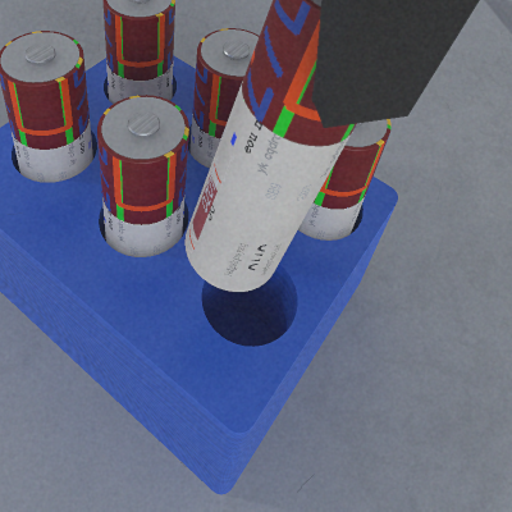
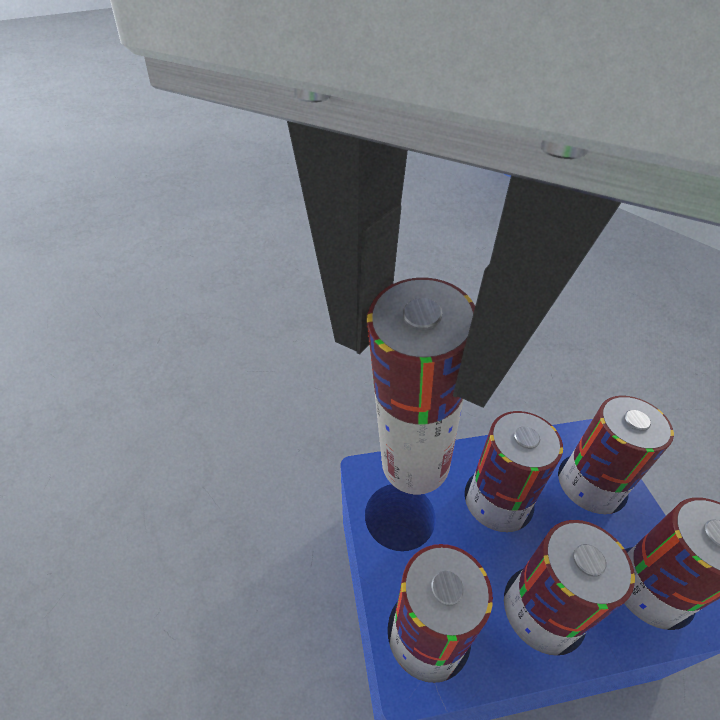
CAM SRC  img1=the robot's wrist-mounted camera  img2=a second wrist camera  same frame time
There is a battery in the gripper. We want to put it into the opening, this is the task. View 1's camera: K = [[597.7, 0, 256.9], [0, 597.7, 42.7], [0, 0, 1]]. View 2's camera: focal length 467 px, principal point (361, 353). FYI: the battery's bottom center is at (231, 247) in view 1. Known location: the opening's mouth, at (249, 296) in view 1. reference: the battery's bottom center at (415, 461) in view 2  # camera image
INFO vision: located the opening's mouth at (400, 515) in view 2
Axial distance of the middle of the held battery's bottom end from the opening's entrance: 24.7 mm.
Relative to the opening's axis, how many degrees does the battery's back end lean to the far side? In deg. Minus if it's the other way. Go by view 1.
4
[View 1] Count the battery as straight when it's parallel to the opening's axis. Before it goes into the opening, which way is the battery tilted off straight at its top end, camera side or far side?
Far side
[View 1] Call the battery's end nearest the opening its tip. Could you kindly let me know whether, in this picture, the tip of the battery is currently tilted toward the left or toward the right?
The tip is tilted toward the left.
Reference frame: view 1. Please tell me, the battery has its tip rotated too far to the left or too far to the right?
Too far to the left.
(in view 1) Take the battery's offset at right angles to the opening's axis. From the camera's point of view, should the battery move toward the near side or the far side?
Toward the far side.
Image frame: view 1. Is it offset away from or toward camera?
Toward
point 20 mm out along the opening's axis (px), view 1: (259, 253)
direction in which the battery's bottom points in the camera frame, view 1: [-0.28, 0.76, 0.58]
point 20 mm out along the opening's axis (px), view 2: (404, 486)
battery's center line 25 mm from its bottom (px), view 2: (417, 424)
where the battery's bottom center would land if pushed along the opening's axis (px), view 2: (409, 499)
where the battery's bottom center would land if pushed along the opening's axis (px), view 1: (222, 301)
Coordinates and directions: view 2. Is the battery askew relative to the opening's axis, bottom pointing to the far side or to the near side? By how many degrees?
10° to the far side
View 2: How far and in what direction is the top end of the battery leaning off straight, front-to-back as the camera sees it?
10° toward the camera
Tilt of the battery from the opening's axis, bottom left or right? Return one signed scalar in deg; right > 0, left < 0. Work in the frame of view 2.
3
